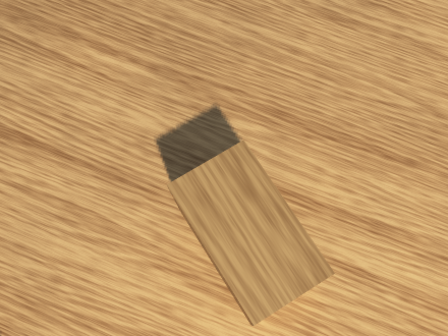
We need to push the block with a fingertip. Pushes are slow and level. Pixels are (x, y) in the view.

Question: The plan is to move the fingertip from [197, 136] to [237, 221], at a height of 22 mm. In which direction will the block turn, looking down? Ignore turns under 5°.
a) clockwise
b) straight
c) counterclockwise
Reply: b
